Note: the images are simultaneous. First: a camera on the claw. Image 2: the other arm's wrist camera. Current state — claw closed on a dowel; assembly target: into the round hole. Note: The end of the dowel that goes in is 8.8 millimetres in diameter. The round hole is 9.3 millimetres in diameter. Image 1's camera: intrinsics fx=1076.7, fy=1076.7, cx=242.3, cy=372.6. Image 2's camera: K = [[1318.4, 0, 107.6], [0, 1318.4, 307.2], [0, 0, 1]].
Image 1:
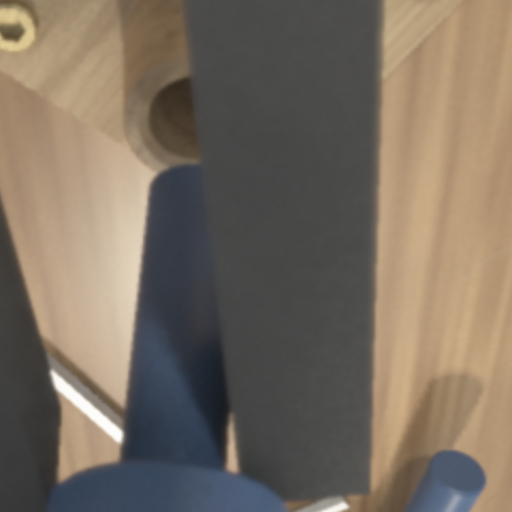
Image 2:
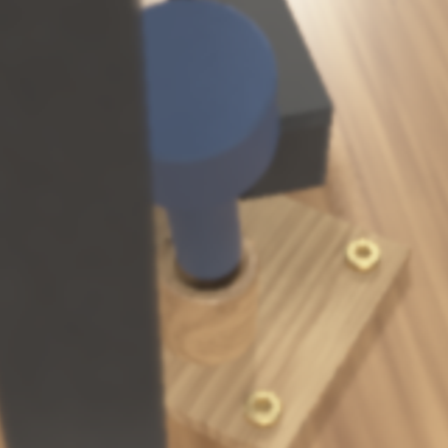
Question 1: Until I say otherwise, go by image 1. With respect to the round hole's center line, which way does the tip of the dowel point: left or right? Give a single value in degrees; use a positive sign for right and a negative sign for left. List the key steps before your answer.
Tip at [196, 190]
30 mm back along its center line: [171, 490]
If it were straight, that would be at [214, 436]
The difference has a component of 49.6 px left
At about 13.01 px/mm, that's 49.6 / 13.01 = 3.8 mm
Its rear end leans asin(3.8 / 30) = 7° that way, so its tip points right
Answer: 7
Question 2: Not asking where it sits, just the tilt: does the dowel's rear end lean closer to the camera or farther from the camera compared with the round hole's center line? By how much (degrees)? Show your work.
If it were straight, the dowel would be seen about 37° from end-on
It's seen about 52° from end-on
Its rear end leans 52 - 37 = 15° farther from the camera, so its tip points closer to the camera
Answer: farther, 15 degrees
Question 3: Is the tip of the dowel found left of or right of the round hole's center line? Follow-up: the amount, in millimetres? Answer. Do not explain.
left, 0.6 mm
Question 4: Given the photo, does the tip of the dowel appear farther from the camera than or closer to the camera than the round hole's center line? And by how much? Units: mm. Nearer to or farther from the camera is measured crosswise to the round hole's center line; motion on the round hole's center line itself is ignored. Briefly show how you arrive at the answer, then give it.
Image 1: tip at [196, 190], round hole at [197, 124]
Image 2: tip at [208, 249], round hole at [207, 260]
Let g be the gap along the axis, d the offset away from image 1's camera, and s the offset to the right in image 1
s ≈ -0.6 mm
In image 1 it looks 6.0 mm out along the axis: 0.55 g + 0.83 d = 6.0
In image 2 it looks 1.5 mm out along the axis: 0.63 g - 0.76 d + 0.17 s = 1.5
Solving: g = 6.3 mm, d = 3.1 mm
Answer: farther, 3.1 mm
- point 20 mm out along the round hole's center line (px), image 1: [208, 261]
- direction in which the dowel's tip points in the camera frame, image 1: [0.05, -0.88, 0.48]
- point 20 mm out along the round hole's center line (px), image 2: [208, 157]
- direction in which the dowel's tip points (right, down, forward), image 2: [0.13, 0.36, 0.92]
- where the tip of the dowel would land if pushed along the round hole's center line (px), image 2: [208, 278]
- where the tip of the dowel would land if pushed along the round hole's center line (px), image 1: [193, 151]
